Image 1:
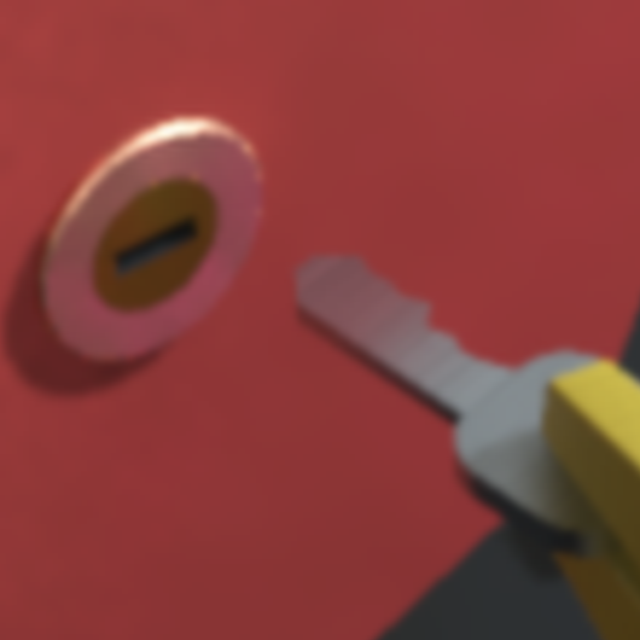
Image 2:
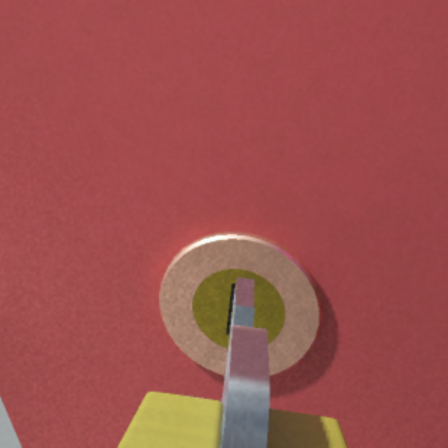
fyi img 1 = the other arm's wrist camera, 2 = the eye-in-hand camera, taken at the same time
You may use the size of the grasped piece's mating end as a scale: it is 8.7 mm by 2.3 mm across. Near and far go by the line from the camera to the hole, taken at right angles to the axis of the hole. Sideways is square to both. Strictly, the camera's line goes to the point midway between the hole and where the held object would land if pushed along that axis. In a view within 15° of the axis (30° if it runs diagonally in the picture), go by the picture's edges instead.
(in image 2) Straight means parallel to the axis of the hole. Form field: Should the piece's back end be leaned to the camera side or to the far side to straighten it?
The back end should be leaned 10° to the far side.
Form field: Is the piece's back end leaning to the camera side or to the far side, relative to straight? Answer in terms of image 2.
The back end leans 10° to the camera side.
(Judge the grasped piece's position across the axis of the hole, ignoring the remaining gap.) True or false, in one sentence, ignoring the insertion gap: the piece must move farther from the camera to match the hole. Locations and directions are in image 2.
True, it must move farther from the camera.
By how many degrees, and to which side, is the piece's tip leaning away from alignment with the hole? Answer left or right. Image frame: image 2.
4 degrees, left
